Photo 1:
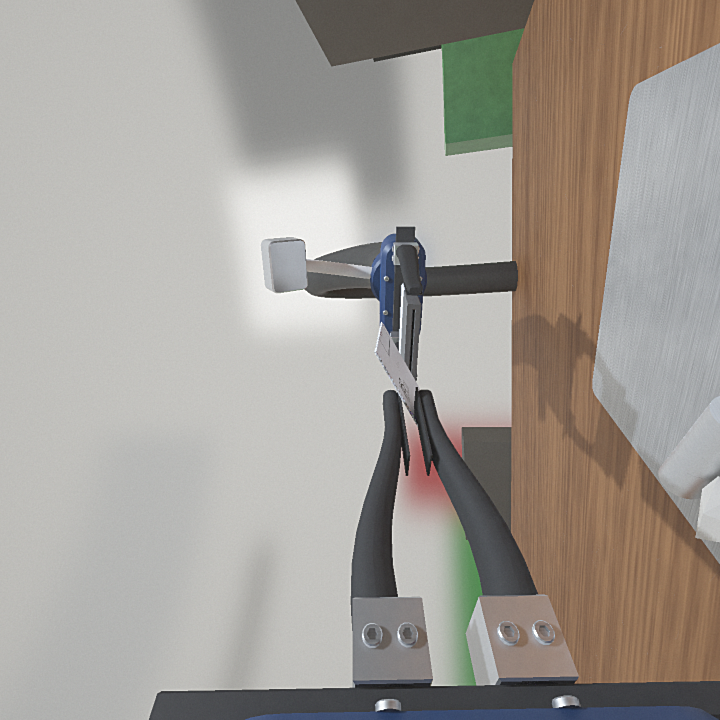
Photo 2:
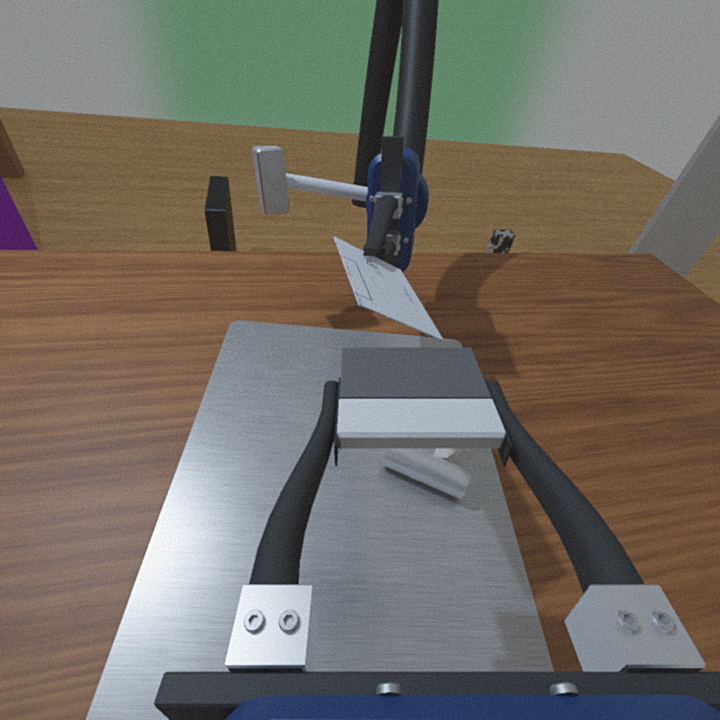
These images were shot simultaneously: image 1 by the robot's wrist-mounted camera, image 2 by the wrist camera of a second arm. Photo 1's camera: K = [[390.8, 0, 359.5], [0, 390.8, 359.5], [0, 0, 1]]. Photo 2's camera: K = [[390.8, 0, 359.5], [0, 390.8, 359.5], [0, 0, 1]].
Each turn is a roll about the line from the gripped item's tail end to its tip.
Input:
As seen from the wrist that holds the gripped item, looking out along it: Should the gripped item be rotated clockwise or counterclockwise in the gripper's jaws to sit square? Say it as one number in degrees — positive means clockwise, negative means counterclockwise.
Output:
30
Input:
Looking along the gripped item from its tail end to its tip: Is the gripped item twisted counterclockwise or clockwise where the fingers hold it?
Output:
counterclockwise
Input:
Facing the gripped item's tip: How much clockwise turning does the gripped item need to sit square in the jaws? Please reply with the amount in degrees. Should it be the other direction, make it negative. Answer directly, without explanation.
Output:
-30
